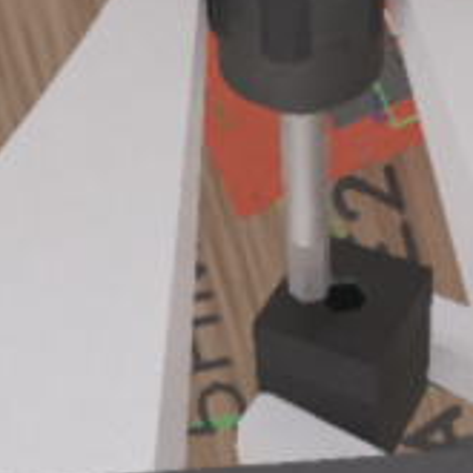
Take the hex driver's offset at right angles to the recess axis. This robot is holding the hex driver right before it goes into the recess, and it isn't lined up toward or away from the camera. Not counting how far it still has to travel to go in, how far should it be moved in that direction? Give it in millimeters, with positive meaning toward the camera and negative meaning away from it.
-1.5 mm

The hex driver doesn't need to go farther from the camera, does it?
Yes, it does.

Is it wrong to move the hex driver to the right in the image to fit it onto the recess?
No

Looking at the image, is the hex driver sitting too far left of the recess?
Yes

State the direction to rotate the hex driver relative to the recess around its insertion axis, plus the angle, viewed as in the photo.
clockwise, 11°
